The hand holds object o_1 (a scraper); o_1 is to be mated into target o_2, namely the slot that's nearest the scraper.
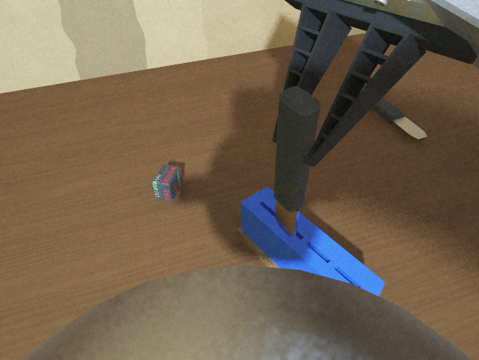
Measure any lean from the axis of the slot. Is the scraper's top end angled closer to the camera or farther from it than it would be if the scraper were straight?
It's angled closer to the camera.

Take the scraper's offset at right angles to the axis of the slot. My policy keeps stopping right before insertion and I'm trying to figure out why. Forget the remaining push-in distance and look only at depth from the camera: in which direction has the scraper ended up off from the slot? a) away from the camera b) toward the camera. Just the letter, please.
b

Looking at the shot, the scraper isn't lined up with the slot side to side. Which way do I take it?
Right
